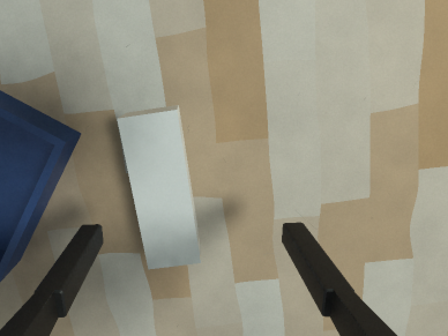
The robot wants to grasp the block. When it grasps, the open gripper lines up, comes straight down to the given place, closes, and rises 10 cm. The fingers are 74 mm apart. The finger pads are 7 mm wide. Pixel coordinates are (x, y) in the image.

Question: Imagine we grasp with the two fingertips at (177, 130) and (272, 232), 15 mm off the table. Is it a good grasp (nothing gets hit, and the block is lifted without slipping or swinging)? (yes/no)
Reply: no
